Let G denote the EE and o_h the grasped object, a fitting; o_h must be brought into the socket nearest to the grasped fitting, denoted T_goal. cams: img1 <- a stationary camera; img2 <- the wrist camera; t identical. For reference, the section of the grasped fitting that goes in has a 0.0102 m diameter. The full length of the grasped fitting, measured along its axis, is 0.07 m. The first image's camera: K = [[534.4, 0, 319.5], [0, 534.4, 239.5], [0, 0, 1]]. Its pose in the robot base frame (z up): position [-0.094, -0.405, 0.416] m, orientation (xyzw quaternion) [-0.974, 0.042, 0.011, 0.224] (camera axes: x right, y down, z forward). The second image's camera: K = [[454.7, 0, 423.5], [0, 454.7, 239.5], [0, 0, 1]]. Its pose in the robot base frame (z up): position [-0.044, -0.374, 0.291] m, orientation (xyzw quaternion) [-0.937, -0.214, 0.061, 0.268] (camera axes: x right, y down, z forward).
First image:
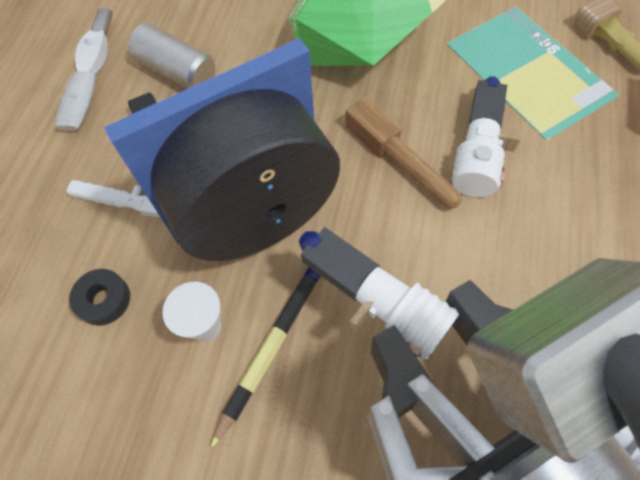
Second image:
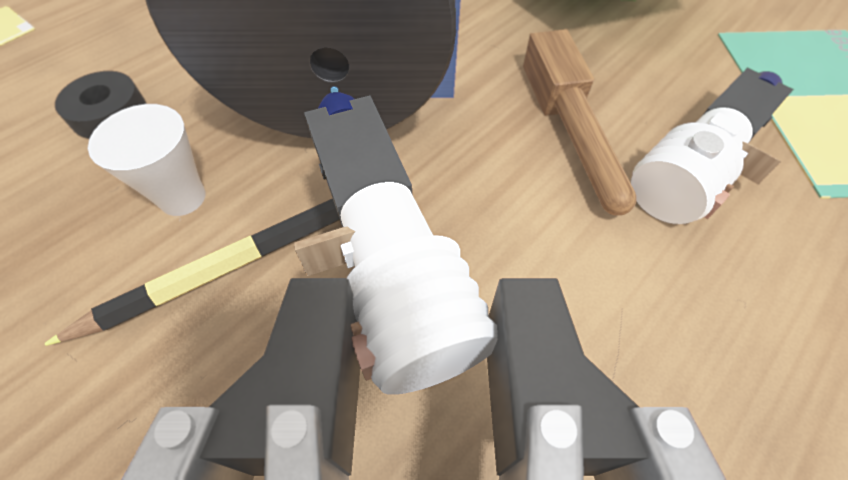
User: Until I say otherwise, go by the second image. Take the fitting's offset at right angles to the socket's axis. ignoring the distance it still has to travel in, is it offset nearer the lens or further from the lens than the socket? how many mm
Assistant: nearer the lens, 4.0 mm
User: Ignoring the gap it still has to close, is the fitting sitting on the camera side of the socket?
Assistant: Yes
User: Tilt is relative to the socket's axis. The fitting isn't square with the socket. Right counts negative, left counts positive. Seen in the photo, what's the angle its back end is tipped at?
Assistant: -20°
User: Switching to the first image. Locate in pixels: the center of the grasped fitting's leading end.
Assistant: [303, 237]
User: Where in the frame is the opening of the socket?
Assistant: [276, 212]
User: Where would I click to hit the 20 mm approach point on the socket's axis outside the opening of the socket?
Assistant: [298, 247]
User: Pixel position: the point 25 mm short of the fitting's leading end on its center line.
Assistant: [350, 270]
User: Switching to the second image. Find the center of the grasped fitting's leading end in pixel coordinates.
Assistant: [334, 102]
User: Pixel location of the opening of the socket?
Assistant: [329, 65]
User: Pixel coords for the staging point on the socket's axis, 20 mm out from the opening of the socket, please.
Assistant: [320, 117]
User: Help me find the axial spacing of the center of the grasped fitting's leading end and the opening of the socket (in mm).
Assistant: 18.1
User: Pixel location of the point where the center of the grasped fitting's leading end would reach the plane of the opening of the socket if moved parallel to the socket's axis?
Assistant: [341, 55]
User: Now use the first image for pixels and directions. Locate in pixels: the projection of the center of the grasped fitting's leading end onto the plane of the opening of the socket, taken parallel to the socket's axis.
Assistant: [282, 205]
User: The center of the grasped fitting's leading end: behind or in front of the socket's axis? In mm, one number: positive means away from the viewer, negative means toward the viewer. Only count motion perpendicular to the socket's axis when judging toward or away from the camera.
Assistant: -2.3
